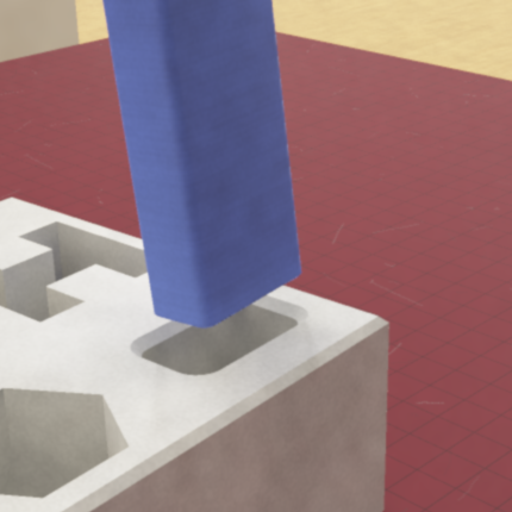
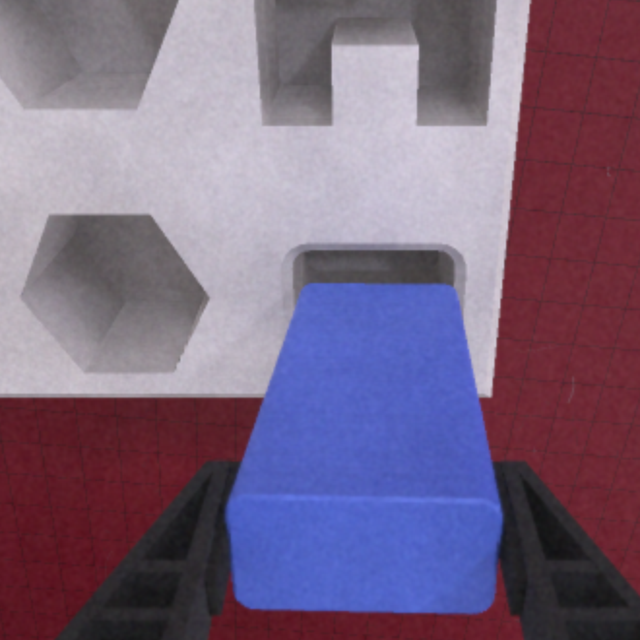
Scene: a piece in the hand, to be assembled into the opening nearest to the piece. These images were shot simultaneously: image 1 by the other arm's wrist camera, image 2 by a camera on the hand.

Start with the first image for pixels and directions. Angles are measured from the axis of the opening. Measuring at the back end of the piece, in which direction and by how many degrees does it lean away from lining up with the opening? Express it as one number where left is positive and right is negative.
+5°

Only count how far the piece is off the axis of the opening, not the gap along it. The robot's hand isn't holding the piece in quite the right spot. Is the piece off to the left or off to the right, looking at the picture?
It's off to the right.

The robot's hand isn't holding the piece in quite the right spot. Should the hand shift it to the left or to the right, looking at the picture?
It should shift it to the left.

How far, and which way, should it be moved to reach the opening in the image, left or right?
2 mm left

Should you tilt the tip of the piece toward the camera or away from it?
away

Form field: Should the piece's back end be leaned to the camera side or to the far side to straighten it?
The back end should be leaned 2° to the camera side.
